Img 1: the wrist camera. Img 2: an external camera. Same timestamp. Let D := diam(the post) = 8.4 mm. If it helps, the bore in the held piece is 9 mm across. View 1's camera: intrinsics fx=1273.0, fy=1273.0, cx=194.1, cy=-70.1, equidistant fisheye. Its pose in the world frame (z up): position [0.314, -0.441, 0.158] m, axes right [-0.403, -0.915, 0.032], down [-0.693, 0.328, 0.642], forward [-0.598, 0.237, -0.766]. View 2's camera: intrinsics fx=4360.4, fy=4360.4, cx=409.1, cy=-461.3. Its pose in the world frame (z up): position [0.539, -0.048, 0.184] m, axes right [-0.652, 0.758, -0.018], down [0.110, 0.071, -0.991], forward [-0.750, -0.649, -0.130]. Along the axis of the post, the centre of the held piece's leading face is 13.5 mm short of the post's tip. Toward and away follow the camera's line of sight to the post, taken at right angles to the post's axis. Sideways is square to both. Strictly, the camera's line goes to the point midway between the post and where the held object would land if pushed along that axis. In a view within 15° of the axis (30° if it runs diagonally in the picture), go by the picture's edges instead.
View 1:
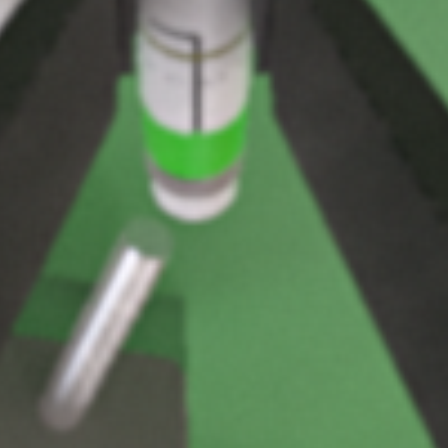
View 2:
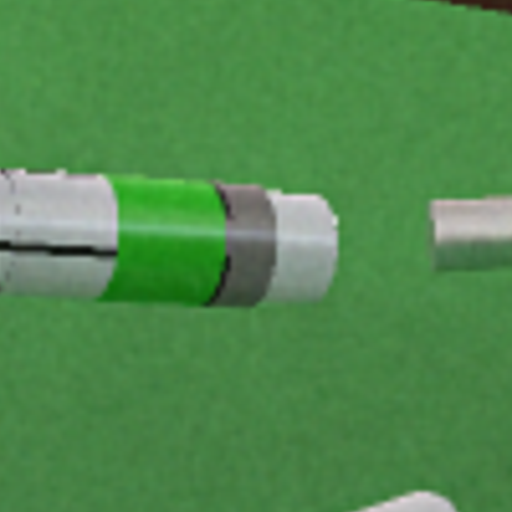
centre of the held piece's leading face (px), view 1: (194, 182)
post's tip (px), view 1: (148, 237)
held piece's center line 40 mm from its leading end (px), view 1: (194, 38)
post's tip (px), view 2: (431, 237)
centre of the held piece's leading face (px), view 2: (314, 250)
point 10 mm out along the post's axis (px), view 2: (346, 241)
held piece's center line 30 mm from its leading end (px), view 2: (79, 237)
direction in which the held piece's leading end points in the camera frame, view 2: [0.89, 0.12, 0.45]
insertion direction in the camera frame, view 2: [0.99, -0.03, 0.12]
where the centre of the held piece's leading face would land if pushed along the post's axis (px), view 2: (427, 244)
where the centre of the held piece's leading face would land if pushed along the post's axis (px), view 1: (168, 232)
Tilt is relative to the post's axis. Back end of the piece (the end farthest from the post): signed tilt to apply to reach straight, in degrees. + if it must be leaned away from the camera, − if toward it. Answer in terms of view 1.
18°
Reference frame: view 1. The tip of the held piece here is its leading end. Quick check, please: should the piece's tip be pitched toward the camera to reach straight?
Yes
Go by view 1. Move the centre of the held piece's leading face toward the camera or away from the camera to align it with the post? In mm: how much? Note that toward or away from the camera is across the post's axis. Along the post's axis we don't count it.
toward, 3.0 mm
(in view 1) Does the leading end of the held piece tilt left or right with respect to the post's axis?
right
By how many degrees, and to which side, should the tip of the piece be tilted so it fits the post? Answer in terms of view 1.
12° to the left
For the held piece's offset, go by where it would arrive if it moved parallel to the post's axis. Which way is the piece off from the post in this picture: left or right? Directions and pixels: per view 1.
right
